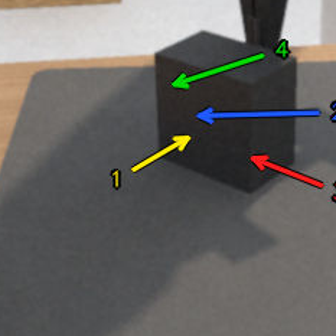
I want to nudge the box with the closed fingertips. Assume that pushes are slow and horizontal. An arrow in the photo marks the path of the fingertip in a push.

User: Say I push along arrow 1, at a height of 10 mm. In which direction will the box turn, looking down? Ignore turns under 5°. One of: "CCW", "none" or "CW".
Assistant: CW
